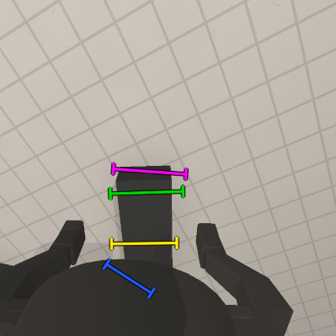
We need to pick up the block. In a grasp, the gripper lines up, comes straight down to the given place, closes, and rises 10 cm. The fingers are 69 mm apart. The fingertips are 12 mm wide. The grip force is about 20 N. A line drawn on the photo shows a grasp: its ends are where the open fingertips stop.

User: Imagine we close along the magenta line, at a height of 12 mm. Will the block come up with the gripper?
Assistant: Yes
